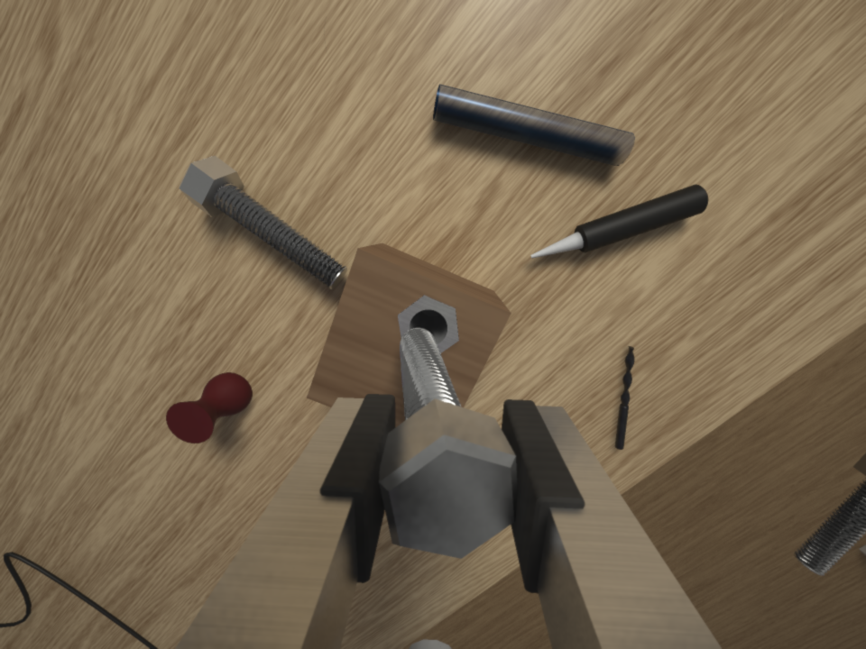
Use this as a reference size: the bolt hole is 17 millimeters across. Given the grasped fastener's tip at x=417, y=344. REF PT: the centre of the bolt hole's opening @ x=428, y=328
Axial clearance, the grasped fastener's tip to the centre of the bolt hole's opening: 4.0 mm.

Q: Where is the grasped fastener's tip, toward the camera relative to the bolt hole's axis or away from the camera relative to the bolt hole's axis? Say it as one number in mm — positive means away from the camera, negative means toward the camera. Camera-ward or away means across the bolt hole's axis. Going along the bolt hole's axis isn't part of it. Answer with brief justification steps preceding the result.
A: Tip at x=417, y=344, bolt hole at x=428, y=328
Gap along the axis ≈ 4.0 mm
Pushed straight in, it lands at x=418, y=341
Its miss has a component of 15.0 px away from the camera
Scale that way ≈ 2.13 px/mm
Offset = 15.0 / 2.13 = 7.0 mm
=> 7.0
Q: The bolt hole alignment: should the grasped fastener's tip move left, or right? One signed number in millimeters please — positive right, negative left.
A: 3.1
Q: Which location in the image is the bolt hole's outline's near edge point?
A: x=432, y=310
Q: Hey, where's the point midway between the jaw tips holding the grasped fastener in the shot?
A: x=447, y=431
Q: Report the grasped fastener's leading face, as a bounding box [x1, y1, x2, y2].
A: [400, 328, 434, 359]
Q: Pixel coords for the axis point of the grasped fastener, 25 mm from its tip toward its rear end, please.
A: x=422, y=367
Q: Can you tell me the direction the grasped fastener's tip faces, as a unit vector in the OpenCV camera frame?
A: [-0.12, -0.28, 0.95]
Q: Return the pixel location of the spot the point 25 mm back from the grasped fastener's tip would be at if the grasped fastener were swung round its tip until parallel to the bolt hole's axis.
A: x=411, y=367
